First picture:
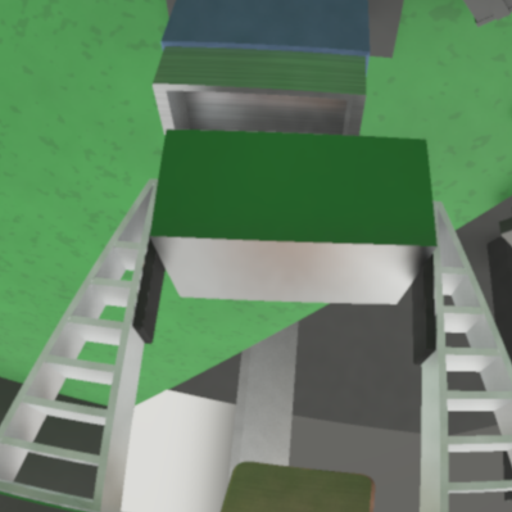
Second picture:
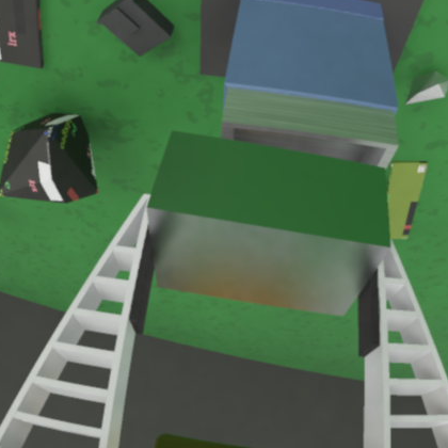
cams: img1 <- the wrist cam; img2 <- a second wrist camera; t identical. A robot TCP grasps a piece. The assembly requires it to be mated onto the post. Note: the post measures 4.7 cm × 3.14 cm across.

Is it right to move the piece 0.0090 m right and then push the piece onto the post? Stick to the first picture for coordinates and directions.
No. That move goes the wrong way. Tilt the piece's back end 3° left and 6° toward the camera, pivoting on its leading end. Move the piece 0.0090 m left. Then slide it straight on.

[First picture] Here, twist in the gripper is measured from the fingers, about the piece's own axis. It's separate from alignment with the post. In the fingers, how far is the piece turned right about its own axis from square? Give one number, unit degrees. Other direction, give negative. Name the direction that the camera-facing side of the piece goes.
0
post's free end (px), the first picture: (259, 134)
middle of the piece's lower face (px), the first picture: (293, 177)
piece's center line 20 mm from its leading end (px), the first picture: (291, 260)
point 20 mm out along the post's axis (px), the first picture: (249, 205)
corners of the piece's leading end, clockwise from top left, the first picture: (166, 127), (426, 138), (391, 216), (189, 209)
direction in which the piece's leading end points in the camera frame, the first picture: [0.02, -0.90, 0.44]
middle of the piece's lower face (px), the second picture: (269, 194)
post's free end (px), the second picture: (302, 167)
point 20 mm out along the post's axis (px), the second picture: (300, 229)
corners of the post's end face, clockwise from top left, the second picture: (221, 121), (398, 145), (365, 205), (218, 188)
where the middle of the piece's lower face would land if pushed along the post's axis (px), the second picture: (271, 161)
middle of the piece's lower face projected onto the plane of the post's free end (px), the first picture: (296, 140)
